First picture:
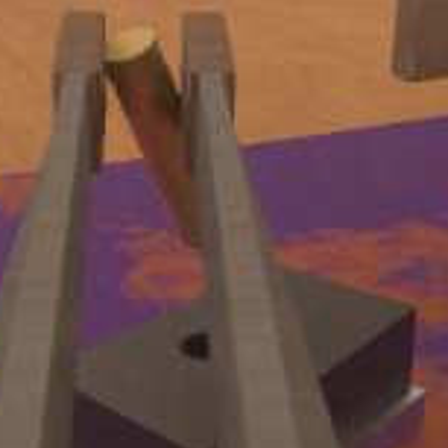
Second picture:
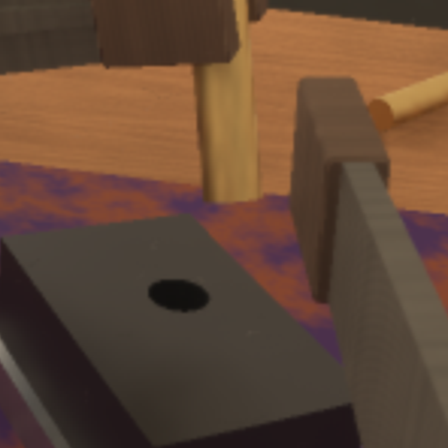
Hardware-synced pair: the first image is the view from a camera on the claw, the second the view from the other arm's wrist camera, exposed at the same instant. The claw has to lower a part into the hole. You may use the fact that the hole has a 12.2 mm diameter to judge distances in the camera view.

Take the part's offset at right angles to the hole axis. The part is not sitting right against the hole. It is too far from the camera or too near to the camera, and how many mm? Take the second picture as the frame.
Too near to the camera, by 1.8 mm.
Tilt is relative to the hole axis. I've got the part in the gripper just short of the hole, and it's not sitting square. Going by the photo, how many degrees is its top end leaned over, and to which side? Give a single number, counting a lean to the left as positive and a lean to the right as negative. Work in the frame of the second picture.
13°
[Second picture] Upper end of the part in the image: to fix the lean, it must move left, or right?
right
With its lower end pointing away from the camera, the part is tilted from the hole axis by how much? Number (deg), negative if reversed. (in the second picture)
-21
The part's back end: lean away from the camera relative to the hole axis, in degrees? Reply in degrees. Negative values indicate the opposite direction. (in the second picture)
21
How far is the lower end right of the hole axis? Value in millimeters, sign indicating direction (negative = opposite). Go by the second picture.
7.3
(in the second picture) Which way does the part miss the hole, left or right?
right
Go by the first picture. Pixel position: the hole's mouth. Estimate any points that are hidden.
[208, 345]
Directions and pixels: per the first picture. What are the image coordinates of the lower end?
[205, 230]
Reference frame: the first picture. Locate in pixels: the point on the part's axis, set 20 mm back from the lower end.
[174, 157]
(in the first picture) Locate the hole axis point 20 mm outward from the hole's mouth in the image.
[206, 259]
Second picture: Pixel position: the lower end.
[233, 199]
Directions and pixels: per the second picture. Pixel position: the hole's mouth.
[178, 295]
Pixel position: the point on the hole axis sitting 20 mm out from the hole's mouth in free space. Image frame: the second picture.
[192, 205]
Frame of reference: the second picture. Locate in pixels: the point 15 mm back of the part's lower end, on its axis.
[226, 118]
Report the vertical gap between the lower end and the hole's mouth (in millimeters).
23.4
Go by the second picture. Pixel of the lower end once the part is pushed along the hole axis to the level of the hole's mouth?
[215, 305]
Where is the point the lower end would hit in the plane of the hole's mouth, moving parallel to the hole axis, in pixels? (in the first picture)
[208, 328]
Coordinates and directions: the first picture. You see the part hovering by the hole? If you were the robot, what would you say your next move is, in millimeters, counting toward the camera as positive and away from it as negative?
+7.5 mm
